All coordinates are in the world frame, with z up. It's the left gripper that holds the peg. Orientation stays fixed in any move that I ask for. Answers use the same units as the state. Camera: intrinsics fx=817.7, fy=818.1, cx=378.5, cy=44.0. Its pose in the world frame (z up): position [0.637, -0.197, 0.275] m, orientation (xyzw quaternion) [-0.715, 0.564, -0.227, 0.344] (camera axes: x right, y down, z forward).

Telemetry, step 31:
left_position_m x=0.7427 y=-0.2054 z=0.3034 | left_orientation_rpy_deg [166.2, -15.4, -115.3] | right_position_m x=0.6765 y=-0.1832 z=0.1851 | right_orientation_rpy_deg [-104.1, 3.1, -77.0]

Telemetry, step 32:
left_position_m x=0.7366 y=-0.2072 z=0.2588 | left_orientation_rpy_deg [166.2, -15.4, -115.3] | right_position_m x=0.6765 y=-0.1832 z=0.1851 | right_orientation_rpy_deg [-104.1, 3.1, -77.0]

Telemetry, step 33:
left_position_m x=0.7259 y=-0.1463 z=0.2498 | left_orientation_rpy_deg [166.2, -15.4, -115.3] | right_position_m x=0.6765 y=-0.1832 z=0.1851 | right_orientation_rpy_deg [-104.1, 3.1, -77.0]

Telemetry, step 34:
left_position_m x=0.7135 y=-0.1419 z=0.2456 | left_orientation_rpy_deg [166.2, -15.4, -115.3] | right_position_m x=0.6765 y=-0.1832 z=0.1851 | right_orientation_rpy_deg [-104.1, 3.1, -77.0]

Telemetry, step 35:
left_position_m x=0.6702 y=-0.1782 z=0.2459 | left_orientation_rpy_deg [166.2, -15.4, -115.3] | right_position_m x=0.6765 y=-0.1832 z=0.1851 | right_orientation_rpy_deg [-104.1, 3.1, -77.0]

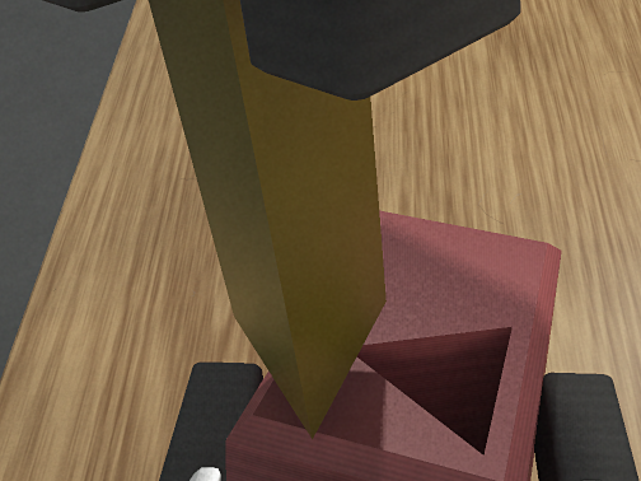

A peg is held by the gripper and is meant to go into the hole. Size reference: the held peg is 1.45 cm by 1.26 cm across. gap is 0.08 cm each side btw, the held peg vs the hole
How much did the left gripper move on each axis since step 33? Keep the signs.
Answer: x=-0.0557 y=-0.0319 z=-0.0039

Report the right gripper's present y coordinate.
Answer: -0.1832

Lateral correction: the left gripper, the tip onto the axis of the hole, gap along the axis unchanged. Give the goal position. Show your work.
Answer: Now at x=0.6702 y=-0.1782 z=0.2459
Move by x=0.0039 y=-0.0119 z=-0.0017
x: 0.6702 + 0.0039 = 0.6741
y: -0.1782 - 0.0119 = -0.1901
z: 0.2459 - 0.0017 = 0.2442
Final answer: x=0.6741 y=-0.1901 z=0.2442

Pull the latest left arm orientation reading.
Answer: [166.2, -15.4, -115.3]
